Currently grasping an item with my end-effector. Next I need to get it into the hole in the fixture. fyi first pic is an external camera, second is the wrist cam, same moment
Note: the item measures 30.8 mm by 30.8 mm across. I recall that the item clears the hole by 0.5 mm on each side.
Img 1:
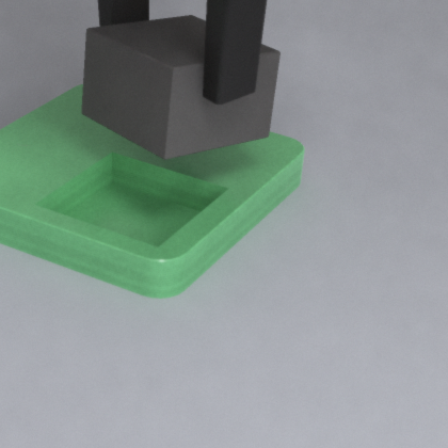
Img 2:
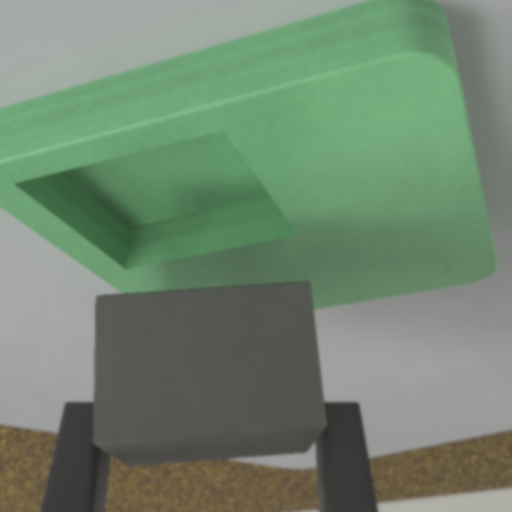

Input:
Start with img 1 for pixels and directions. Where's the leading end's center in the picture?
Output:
(174, 126)

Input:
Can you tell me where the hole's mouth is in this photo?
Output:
(133, 196)

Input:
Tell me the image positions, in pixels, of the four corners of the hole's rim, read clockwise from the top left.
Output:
(34, 204), (112, 151), (228, 188), (158, 247)

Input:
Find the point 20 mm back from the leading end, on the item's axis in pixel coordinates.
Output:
(183, 41)

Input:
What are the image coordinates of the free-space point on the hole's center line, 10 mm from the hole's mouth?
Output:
(135, 156)

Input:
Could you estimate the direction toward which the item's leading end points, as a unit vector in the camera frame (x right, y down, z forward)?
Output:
[-0.09, 0.88, 0.47]

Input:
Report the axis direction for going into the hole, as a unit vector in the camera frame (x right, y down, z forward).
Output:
[-0.05, 0.84, 0.54]

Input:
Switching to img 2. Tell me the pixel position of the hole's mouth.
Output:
(166, 211)

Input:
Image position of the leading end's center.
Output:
(208, 316)

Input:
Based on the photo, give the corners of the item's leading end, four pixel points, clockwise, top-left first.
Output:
(95, 294), (310, 279), (296, 334), (126, 346)

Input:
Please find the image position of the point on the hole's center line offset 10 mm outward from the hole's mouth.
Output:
(165, 271)

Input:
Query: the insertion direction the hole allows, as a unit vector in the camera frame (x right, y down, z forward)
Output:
[-0.03, -0.87, 0.50]

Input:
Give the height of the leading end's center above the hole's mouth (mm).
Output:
11.1 mm

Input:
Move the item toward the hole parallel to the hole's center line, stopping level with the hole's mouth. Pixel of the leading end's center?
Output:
(207, 254)

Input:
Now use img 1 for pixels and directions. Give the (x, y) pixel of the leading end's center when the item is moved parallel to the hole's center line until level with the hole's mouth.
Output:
(172, 169)

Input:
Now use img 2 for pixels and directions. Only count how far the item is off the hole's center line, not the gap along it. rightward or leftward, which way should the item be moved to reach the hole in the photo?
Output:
leftward

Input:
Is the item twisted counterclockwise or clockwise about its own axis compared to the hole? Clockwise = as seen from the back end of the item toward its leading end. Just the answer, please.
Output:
clockwise

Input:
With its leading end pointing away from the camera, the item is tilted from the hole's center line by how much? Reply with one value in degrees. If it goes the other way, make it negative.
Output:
-4.7

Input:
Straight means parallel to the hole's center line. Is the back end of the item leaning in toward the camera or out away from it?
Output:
away

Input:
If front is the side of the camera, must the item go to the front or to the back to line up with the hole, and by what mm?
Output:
To the front, 15.1 mm.

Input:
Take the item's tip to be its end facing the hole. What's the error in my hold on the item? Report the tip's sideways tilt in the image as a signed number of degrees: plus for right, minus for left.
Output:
-2.6°
